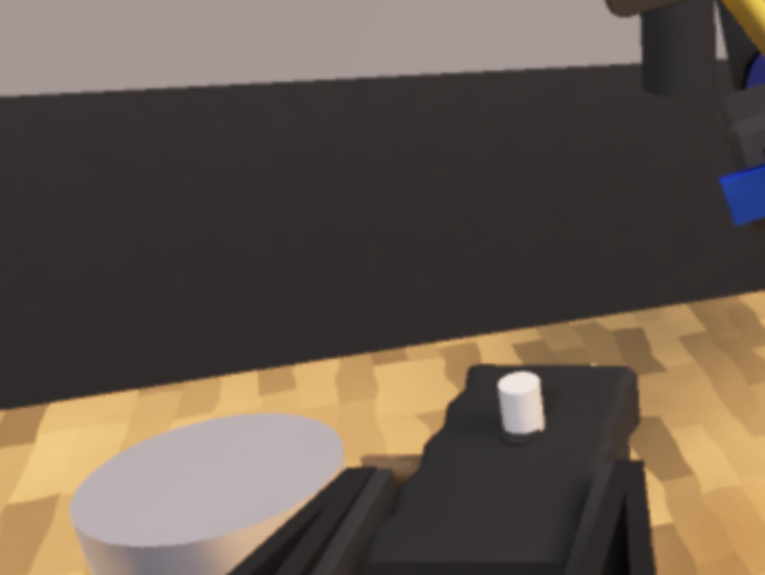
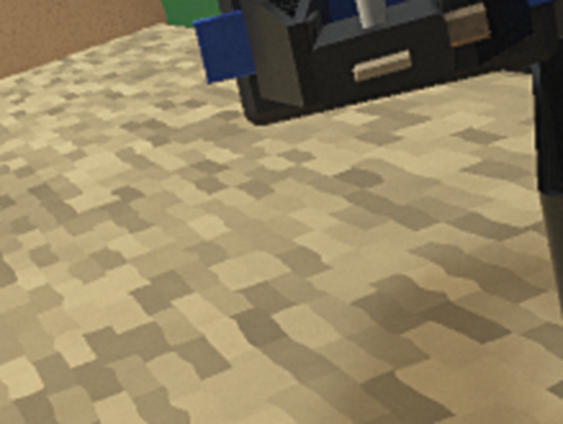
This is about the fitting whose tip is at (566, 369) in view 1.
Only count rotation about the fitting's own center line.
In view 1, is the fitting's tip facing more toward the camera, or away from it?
Away
